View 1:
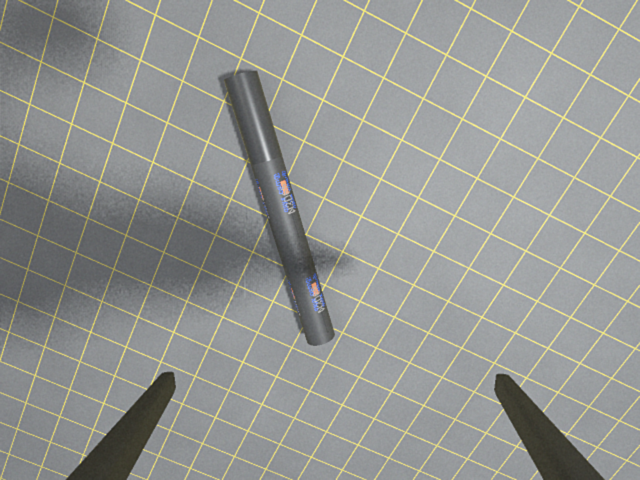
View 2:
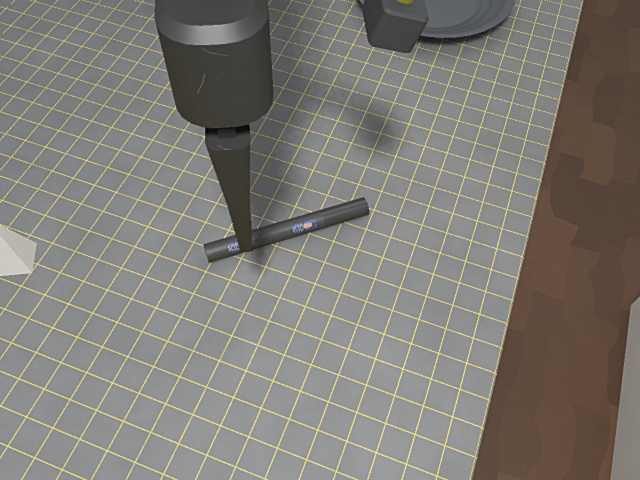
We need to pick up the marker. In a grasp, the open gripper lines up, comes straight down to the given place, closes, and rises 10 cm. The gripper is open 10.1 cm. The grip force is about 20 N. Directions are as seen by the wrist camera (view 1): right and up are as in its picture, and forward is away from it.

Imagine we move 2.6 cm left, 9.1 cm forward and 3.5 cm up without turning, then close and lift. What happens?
It's held firmly, and lifts cleanly.

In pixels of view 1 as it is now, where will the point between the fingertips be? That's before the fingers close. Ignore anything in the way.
[278, 258]

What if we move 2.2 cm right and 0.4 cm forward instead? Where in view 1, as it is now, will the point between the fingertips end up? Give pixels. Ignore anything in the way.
[400, 377]

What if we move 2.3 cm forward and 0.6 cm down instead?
[331, 377]
